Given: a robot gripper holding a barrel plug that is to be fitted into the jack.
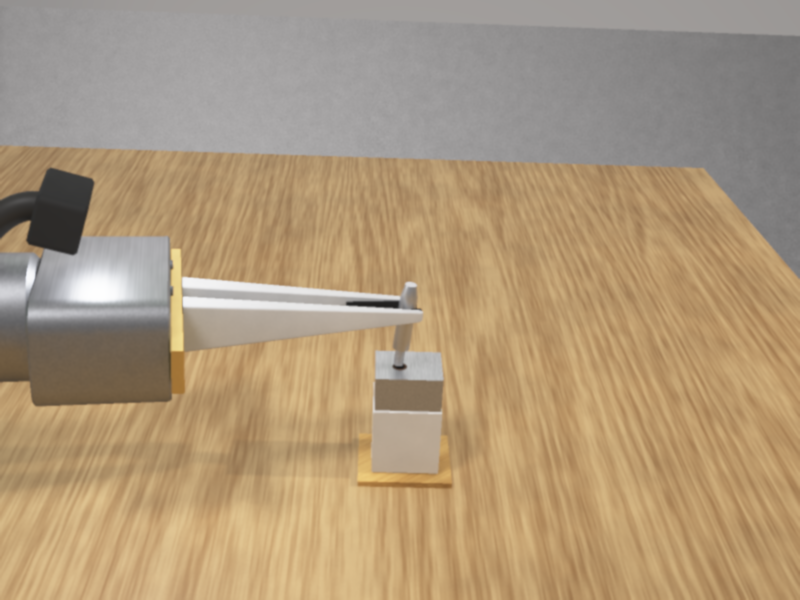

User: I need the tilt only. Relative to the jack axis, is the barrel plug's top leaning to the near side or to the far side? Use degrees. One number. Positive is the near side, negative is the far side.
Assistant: -1
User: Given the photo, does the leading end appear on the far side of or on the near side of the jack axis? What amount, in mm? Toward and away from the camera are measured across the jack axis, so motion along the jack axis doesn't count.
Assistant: Near side, 0.5 mm
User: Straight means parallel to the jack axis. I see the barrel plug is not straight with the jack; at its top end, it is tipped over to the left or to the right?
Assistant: It is tipped to the right.
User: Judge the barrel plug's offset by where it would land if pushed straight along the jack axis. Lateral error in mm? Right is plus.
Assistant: -1.0 mm
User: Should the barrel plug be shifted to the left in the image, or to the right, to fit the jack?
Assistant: It should be shifted to the right.
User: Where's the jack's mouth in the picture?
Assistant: (399, 366)
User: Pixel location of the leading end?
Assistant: (398, 364)
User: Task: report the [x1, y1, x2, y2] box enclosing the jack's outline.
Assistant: [394, 363, 404, 369]
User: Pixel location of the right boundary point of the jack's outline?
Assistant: (404, 366)
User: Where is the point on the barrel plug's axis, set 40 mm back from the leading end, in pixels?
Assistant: (408, 300)
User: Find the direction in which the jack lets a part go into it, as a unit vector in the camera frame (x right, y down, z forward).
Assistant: [-0.04, 0.89, 0.45]
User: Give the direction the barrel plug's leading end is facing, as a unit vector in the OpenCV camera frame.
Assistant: [-0.14, 0.89, 0.43]
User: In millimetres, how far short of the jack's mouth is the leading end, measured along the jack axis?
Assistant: 1.3 mm
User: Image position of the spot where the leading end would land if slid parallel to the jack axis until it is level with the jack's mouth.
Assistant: (397, 366)
